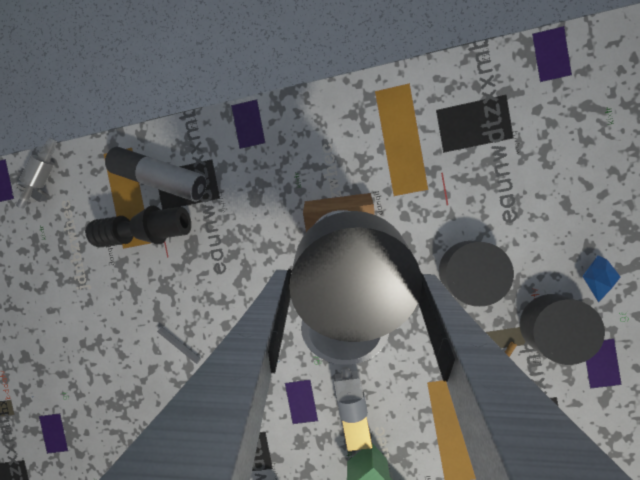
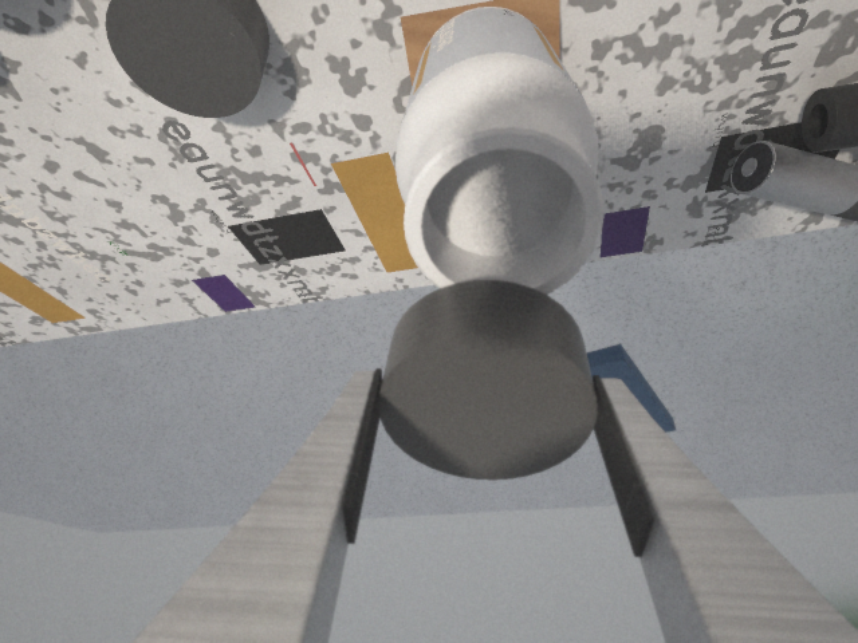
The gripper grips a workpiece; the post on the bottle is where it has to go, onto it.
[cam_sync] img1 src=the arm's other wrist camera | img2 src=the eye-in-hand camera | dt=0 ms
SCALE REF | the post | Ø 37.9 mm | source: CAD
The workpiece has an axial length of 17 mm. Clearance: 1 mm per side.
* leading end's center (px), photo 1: (351, 265)
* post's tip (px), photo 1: (344, 331)
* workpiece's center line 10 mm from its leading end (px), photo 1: (353, 278)
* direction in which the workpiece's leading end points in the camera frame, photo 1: [0.02, -0.38, 0.92]
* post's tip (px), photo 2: (502, 229)
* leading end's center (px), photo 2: (485, 358)
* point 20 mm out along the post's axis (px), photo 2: (509, 289)
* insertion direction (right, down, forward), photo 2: [0.05, -0.63, 0.78]
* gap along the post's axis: 1 mm
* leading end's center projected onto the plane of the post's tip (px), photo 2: (485, 354)
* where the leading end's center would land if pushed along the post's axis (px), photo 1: (351, 264)
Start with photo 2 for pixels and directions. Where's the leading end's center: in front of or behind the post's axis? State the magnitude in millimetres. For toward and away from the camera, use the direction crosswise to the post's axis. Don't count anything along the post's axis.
32 mm behind
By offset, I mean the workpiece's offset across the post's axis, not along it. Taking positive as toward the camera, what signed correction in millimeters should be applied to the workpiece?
+32 mm
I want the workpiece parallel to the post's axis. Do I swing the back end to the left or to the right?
right
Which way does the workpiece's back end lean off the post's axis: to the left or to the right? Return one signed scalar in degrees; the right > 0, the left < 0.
-2
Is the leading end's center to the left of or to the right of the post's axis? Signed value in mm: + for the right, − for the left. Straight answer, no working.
-5
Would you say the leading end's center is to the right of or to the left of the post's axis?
left
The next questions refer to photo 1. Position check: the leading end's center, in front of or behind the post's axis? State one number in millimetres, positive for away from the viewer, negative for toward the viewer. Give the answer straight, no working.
-32
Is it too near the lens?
Yes
